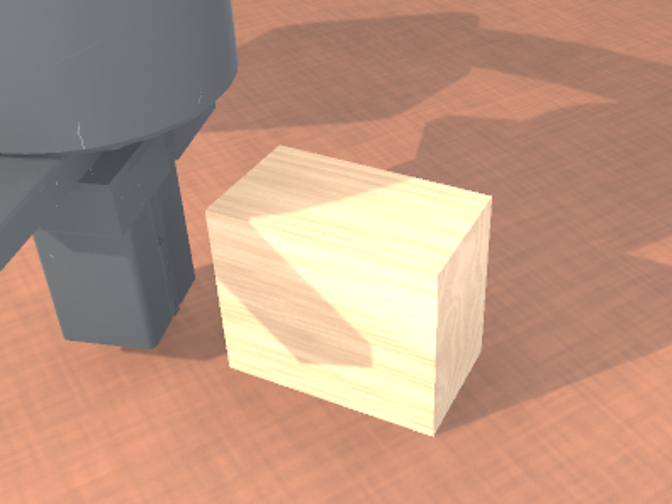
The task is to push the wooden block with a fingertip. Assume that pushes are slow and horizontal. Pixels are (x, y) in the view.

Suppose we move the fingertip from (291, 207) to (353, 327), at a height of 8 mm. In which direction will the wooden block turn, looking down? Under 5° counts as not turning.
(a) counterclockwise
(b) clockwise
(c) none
a
